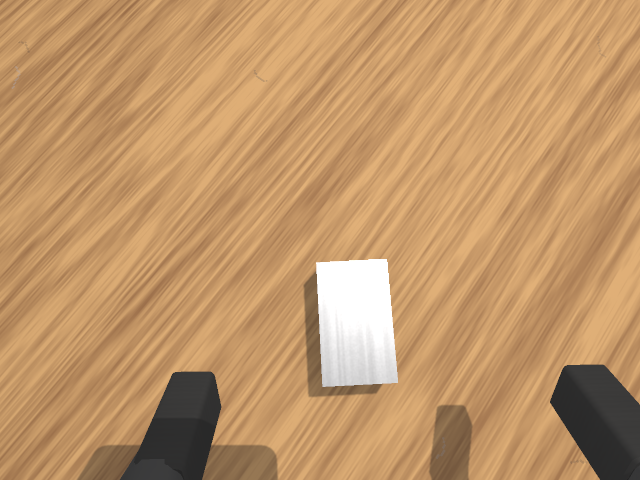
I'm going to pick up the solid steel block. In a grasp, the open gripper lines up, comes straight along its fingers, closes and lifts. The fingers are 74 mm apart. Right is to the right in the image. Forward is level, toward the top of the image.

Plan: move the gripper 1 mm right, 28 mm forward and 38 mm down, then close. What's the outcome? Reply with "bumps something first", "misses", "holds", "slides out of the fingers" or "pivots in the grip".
holds

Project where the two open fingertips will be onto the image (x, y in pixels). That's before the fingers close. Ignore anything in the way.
(257, 282) and (477, 278)

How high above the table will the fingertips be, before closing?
9 mm

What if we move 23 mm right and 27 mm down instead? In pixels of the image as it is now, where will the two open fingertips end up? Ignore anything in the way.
(321, 373) and (576, 369)

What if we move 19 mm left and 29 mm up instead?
(31, 424) and (539, 416)

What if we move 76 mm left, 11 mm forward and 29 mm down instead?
(1, 332) and (242, 328)

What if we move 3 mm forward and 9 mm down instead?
(229, 370) and (531, 365)

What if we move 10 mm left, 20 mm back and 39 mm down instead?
(217, 434) and (456, 430)
